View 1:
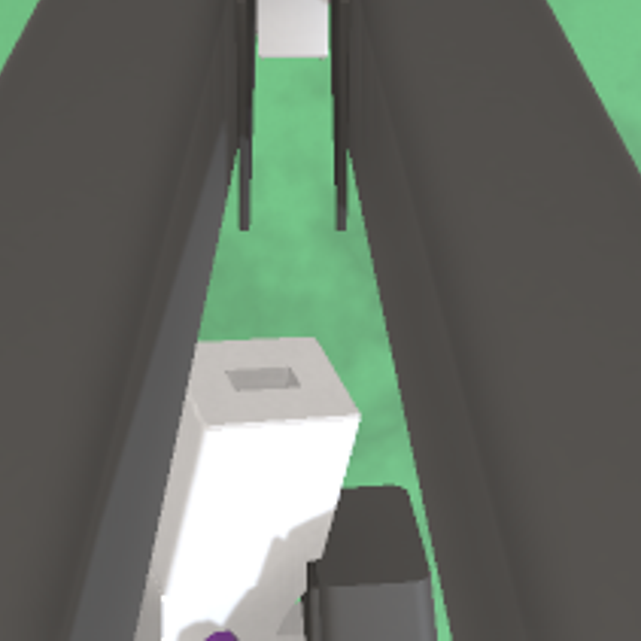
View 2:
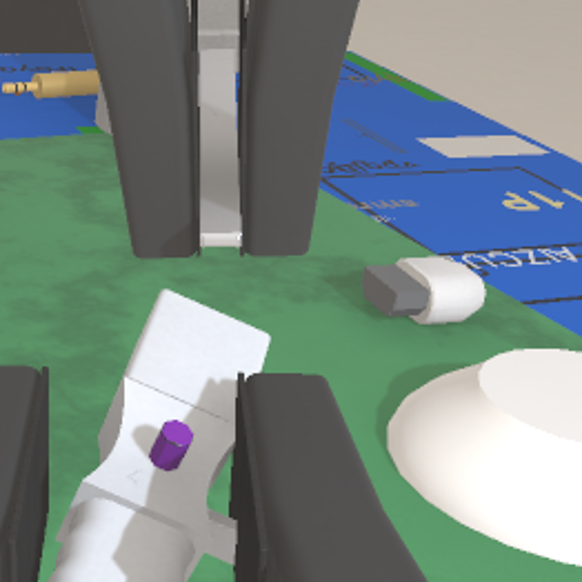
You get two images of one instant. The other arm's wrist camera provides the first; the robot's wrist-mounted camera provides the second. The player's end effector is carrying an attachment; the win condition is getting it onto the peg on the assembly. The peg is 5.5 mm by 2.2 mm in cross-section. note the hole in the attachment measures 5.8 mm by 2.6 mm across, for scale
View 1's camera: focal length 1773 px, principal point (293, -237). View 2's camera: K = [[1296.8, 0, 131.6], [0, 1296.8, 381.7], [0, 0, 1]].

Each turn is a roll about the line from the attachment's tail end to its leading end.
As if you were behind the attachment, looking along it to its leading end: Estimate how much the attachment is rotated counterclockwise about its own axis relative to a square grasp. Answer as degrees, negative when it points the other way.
-18
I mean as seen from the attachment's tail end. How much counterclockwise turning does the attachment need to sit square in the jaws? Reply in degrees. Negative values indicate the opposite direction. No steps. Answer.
18
